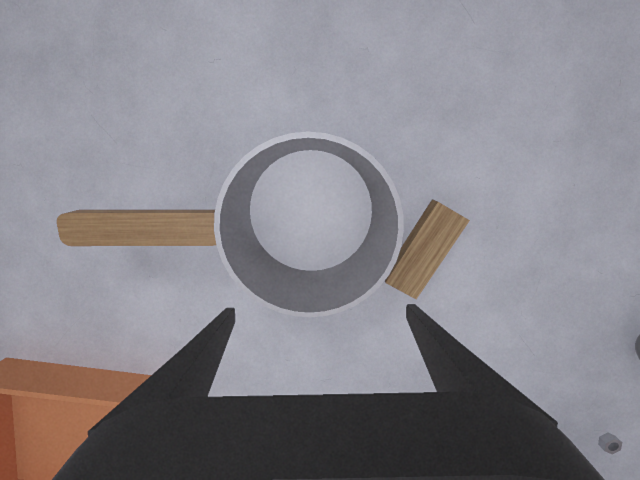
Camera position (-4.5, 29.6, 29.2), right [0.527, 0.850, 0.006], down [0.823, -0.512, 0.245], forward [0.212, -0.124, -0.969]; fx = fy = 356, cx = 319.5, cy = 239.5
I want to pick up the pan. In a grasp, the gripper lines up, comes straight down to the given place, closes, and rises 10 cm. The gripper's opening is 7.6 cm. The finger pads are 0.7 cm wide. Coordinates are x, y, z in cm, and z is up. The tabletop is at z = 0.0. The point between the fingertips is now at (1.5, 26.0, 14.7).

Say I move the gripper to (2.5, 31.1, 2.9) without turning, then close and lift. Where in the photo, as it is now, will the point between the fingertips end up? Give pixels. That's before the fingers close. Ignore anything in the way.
(383, 219)

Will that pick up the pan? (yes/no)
yes

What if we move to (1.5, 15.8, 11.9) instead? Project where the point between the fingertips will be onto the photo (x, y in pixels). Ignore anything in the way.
(165, 379)

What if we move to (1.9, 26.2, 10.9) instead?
(328, 286)

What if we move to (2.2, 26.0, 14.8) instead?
(328, 324)

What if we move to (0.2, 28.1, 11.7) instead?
(342, 246)

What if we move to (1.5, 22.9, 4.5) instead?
(283, 271)

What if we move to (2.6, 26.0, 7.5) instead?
(328, 276)

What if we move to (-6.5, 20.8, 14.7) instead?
(112, 222)

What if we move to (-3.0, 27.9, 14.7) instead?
(301, 204)
